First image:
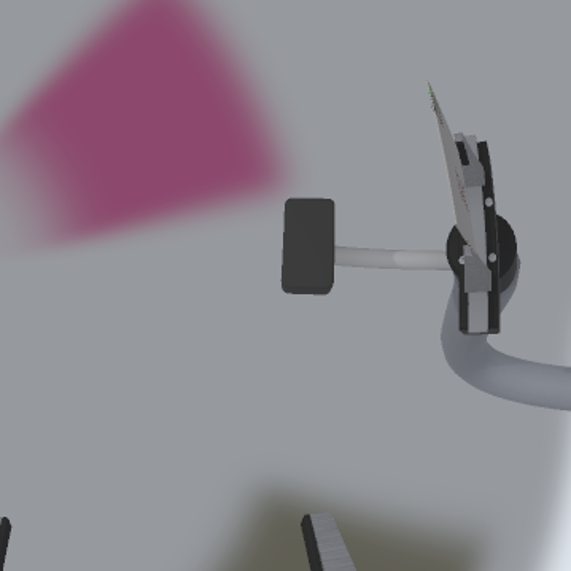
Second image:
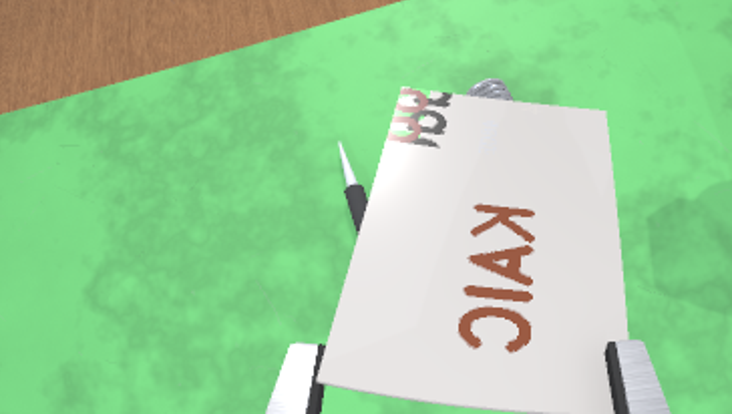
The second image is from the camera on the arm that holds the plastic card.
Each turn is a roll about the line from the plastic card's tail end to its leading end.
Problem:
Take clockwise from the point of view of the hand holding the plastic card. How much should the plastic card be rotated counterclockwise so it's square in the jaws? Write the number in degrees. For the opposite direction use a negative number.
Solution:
+5
